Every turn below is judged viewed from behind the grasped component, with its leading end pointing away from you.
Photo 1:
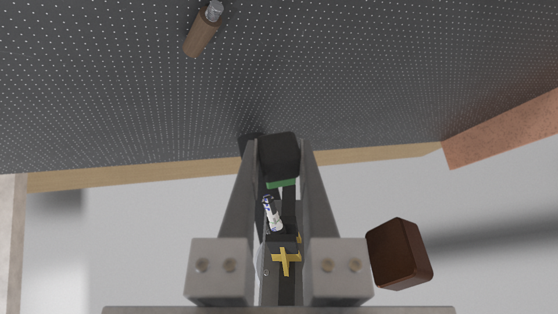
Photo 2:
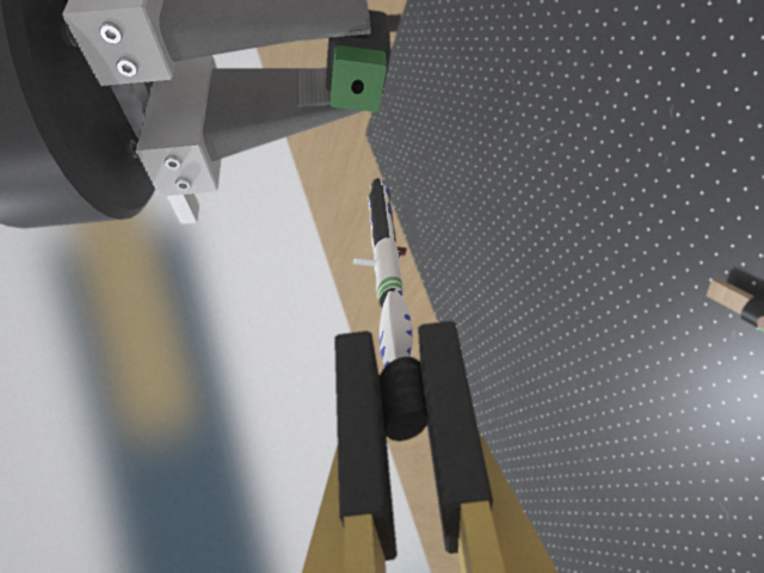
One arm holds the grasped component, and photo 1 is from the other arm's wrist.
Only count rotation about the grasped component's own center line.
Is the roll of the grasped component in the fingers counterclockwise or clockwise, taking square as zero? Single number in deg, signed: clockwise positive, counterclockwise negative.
19
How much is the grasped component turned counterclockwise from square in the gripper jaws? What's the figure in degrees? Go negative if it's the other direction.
-19
